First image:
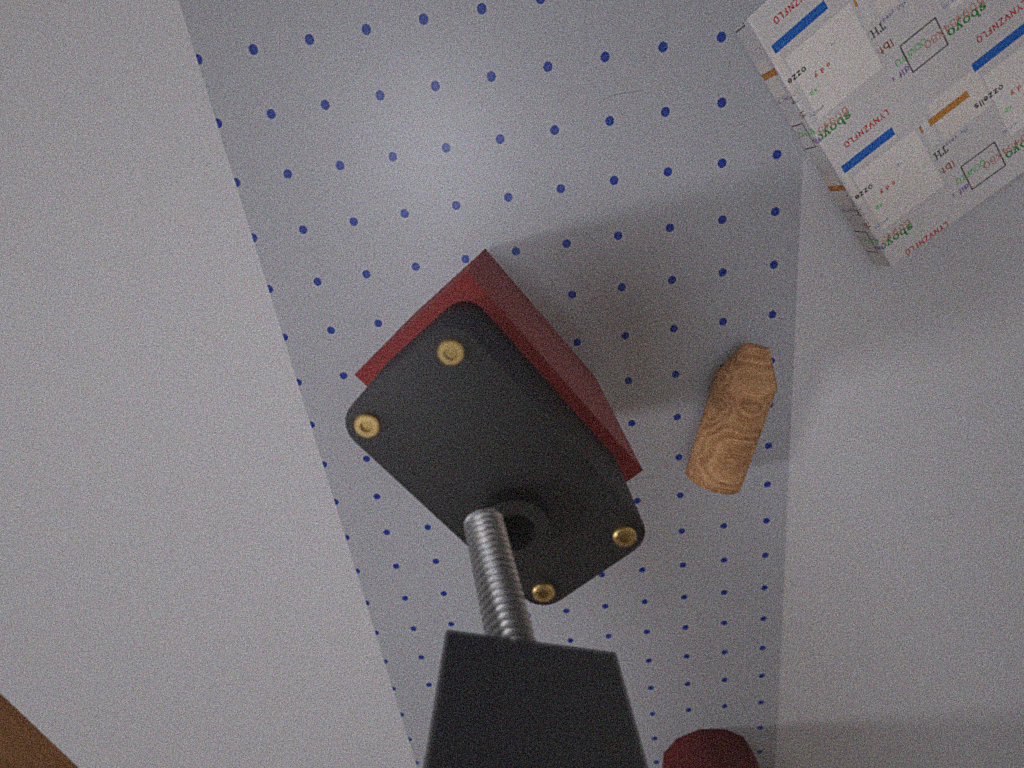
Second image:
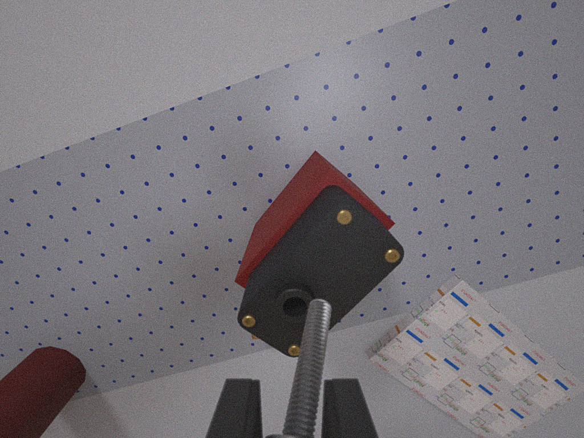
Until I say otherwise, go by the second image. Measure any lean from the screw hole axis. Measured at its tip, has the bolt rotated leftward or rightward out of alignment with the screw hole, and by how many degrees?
Rightward, 14.3°
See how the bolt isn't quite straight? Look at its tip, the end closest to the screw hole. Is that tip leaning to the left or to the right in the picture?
Right
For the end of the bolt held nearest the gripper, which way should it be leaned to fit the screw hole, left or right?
right
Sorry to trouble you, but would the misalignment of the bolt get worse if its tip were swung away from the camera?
No
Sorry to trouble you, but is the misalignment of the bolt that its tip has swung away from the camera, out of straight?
No
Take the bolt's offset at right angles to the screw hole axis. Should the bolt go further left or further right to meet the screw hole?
left
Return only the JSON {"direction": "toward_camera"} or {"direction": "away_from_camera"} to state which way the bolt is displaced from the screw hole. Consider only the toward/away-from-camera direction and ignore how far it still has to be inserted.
{"direction": "toward_camera"}
